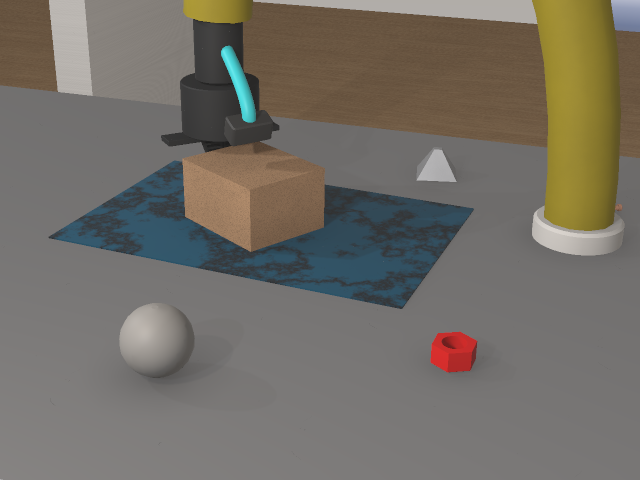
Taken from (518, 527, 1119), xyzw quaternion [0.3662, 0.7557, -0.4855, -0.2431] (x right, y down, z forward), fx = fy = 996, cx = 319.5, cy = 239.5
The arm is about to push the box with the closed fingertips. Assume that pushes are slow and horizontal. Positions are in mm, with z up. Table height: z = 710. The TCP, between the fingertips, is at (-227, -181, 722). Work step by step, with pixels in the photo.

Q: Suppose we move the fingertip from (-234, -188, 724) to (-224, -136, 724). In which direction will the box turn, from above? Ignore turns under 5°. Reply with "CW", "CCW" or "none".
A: Center of mass: (253, 192)
Path: (222, 181) to (252, 195)
Looking along the push, its line passes 22 mm left of the center of mass.
Pushing on the left turns it clockwise.
Answer: CW
